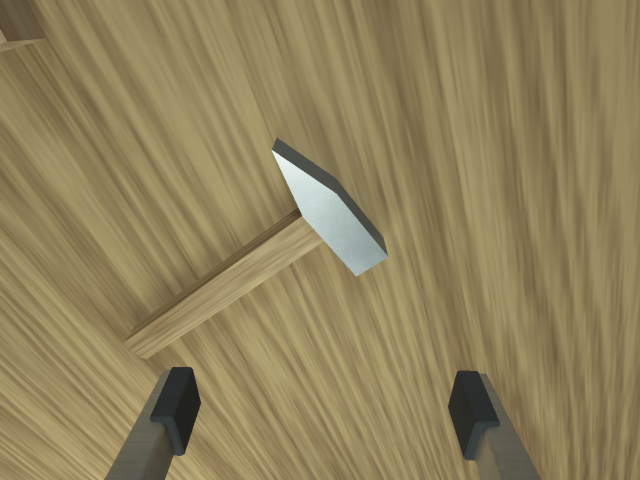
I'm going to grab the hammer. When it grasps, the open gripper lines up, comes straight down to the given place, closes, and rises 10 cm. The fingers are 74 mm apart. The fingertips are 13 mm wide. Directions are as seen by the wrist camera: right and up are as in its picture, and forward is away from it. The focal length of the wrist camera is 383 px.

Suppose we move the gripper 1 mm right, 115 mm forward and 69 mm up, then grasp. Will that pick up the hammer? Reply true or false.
true
